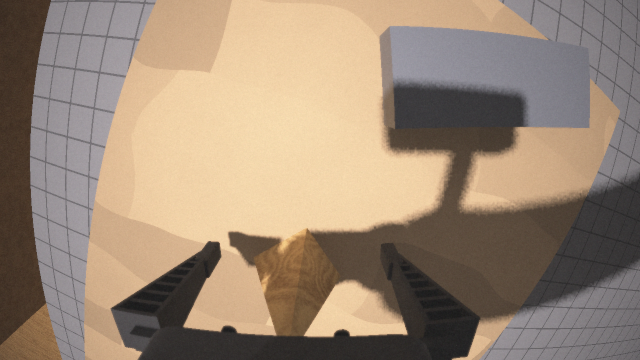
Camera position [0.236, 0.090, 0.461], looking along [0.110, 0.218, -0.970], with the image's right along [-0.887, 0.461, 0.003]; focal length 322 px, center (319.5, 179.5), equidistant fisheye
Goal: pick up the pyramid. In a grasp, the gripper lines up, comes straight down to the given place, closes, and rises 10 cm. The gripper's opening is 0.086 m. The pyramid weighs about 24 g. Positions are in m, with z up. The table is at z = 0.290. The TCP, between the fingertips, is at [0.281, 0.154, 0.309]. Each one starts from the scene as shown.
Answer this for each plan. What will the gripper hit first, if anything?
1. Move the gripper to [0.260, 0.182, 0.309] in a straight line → The pyramid
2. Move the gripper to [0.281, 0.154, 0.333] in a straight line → Nothing
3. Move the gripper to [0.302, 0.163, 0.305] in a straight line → Nothing
